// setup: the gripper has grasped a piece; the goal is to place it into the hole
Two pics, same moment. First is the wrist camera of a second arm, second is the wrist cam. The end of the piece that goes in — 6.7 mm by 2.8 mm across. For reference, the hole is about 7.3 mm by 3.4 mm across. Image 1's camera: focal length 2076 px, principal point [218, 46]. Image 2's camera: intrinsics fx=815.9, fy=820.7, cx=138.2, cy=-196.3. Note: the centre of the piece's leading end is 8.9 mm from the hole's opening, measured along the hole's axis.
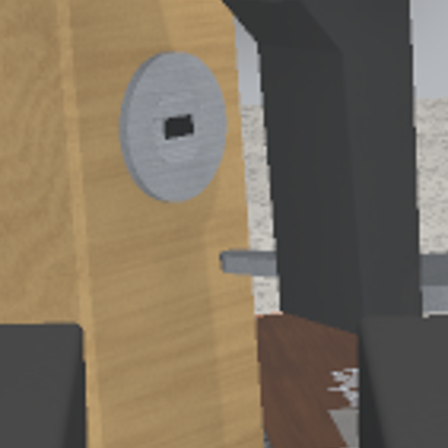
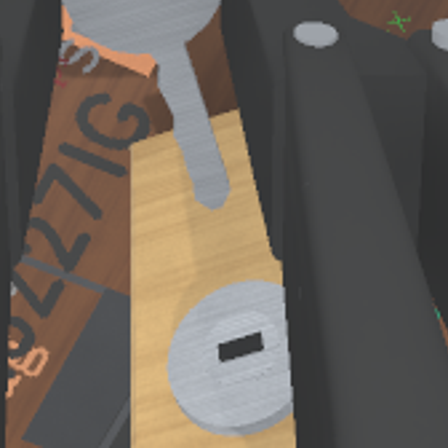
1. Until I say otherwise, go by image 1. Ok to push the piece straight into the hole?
Not yet. Tilt the piece's rear end 2.9° further from the camera, pivoting on its tip. Move the piece 21 mm toward the top of the picture and 3 mm nearer to the camera. Then slide it straight in.
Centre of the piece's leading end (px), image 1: [224, 259]
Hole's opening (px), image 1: [178, 126]
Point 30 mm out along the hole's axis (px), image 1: [324, 129]
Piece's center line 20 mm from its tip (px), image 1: [318, 267]
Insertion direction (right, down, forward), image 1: [-0.76, 0.01, 0.64]
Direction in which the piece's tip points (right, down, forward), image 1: [-0.73, 0.01, 0.68]
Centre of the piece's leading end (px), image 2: [216, 203]
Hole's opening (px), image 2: [240, 347]
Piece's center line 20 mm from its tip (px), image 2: [185, 109]
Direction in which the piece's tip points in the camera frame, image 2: [0.29, 0.93, 0.23]
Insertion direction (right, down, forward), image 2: [0.34, 0.91, 0.23]
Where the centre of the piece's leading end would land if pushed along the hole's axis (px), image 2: [231, 242]
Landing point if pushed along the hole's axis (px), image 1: [182, 256]
